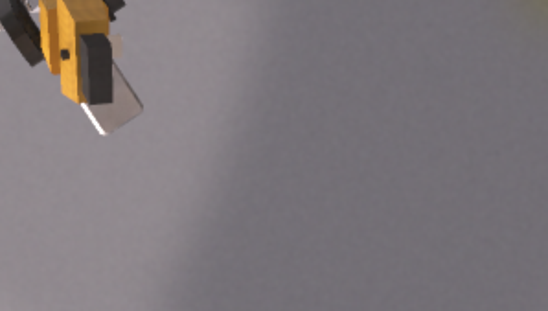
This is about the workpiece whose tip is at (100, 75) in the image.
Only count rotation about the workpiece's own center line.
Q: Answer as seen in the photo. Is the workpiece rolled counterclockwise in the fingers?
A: No

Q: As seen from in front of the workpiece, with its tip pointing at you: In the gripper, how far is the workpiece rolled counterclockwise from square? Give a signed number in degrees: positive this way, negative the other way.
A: -30

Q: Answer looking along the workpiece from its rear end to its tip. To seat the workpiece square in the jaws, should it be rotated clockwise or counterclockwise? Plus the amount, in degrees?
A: 30 deg clockwise

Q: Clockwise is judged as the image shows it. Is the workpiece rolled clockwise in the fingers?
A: Yes
